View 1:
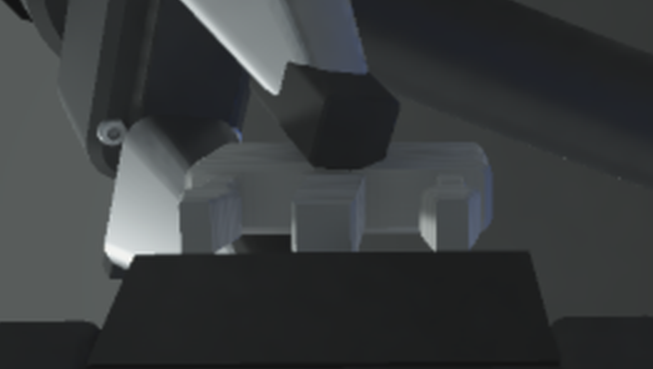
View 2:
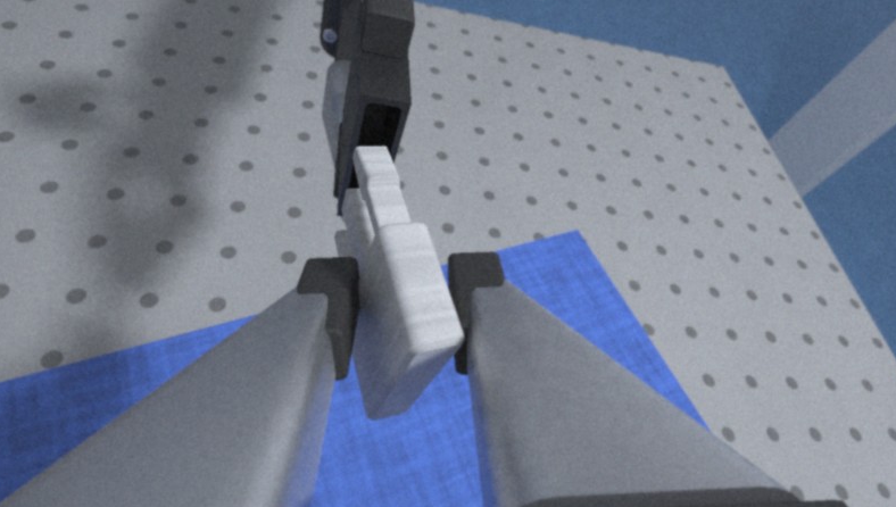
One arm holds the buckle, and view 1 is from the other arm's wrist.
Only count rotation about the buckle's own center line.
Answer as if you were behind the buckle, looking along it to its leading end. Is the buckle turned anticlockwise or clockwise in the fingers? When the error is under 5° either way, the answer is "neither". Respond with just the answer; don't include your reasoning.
Clockwise

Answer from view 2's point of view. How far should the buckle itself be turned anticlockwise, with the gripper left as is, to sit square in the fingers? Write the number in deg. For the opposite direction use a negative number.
17.4
